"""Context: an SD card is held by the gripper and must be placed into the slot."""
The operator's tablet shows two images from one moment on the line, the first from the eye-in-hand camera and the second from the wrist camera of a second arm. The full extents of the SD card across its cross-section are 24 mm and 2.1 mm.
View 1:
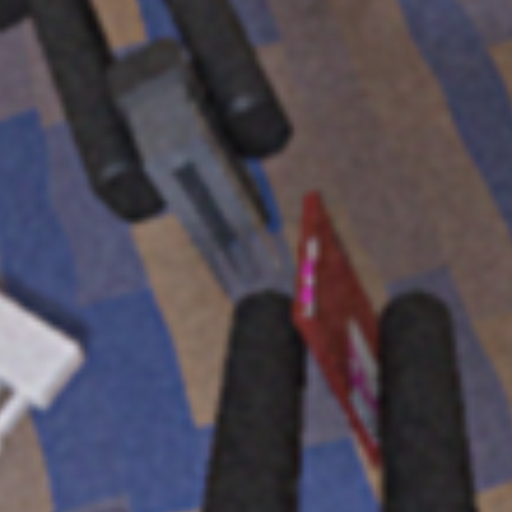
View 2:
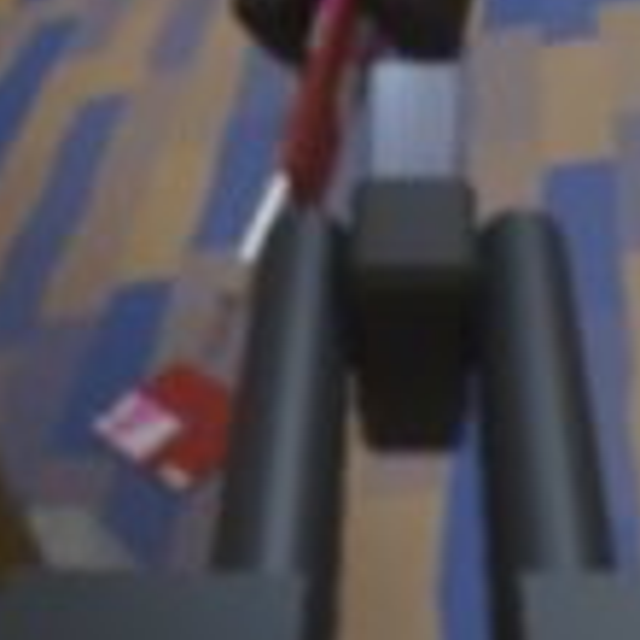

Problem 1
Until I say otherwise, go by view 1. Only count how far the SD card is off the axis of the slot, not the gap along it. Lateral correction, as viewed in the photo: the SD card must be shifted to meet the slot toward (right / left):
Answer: Left
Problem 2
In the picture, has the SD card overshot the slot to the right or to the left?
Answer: It has overshot to the right.
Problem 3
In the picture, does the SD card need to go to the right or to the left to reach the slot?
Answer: It needs to go to the left.
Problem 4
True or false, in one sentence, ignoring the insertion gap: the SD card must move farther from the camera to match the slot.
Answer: False, it must not move farther from the camera.
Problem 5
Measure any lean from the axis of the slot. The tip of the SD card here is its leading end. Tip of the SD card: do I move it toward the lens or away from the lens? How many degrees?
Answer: Toward the lens, 16.3°
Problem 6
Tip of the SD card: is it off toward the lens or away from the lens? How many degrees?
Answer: Away from the lens, 16.3°
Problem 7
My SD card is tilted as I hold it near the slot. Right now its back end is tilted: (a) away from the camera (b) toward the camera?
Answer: b
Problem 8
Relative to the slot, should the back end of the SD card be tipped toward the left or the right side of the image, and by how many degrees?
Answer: Toward the right side, 13.4 degrees
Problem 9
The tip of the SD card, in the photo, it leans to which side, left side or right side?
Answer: right
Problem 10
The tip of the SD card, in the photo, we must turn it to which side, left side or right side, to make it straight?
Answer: left
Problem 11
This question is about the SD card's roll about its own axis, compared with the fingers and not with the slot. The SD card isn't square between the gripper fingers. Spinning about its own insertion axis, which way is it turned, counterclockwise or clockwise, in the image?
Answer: counterclockwise
